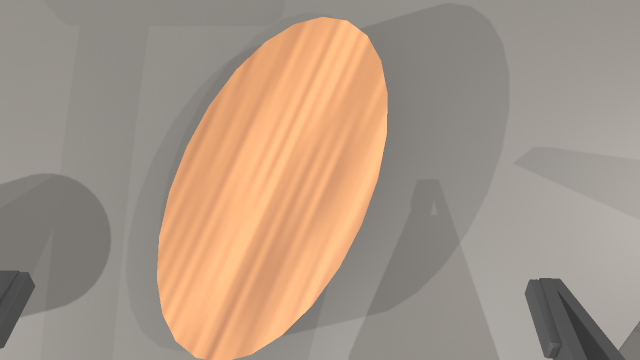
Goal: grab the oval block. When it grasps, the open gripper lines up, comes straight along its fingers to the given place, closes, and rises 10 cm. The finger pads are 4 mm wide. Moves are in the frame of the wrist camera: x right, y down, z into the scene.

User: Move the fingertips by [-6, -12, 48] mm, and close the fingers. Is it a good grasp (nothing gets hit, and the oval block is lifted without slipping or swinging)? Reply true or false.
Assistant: true

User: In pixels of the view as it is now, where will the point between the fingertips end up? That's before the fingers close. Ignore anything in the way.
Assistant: [267, 206]

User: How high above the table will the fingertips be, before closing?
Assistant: 12 mm
